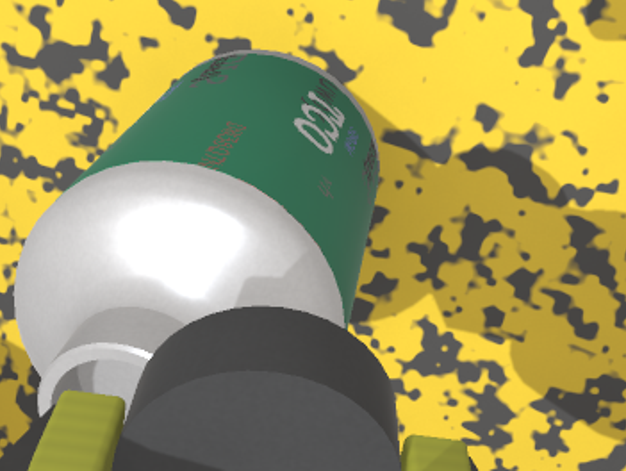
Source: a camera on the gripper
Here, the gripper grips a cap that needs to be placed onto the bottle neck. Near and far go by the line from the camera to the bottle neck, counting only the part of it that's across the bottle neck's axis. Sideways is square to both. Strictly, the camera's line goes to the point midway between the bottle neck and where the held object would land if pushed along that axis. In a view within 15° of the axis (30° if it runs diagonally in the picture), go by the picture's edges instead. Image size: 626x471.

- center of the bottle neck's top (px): (120, 421)
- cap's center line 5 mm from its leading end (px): (262, 444)
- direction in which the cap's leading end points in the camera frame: [0.00, -0.33, 0.94]
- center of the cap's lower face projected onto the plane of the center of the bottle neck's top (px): (286, 350)
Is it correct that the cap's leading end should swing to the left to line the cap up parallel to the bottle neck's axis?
no
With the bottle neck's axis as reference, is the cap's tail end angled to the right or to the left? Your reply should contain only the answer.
right
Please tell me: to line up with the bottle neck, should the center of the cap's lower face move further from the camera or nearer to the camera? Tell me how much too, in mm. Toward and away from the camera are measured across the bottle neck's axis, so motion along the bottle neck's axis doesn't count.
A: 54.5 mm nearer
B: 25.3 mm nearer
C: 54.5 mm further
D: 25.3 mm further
D
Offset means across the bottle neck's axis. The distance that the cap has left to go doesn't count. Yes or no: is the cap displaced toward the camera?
Yes
